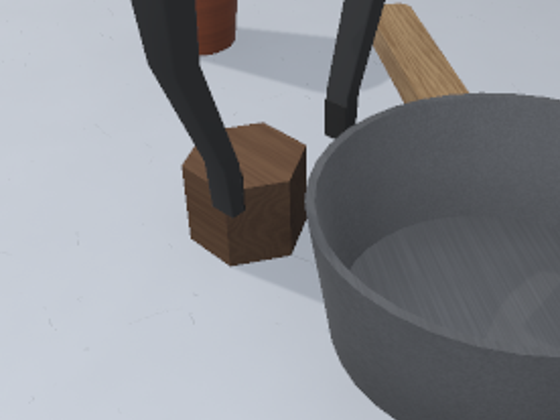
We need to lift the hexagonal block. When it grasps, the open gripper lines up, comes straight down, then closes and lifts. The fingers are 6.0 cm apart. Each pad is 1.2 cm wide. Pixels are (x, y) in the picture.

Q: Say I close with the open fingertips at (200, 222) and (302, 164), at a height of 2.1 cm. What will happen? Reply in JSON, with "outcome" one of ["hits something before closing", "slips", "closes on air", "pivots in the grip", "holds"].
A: {"outcome": "holds"}
